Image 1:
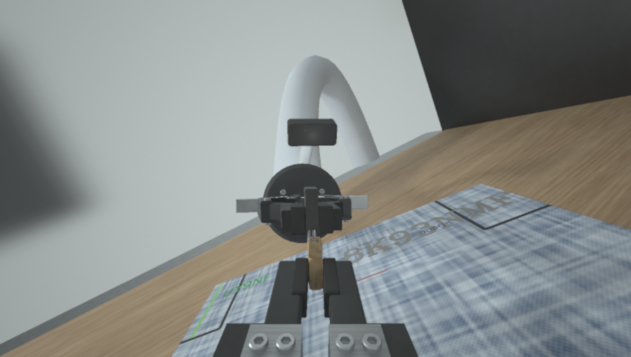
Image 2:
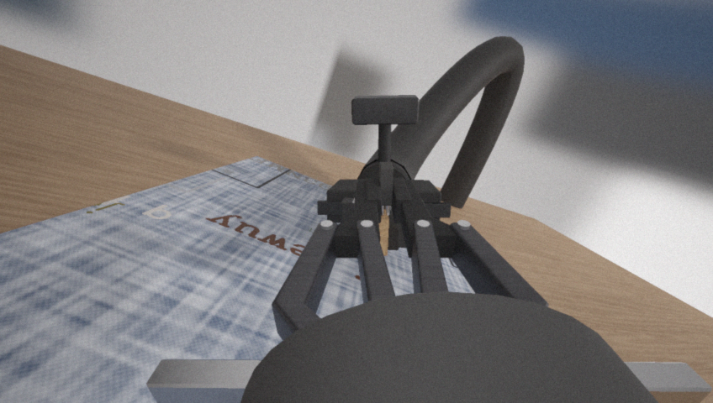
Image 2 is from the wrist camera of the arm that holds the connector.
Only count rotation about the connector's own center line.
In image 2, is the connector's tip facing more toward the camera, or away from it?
away
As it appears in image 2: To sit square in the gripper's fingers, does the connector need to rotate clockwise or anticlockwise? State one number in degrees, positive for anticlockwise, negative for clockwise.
0
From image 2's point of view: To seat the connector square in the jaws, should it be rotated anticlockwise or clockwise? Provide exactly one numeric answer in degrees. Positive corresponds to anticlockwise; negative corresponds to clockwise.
0
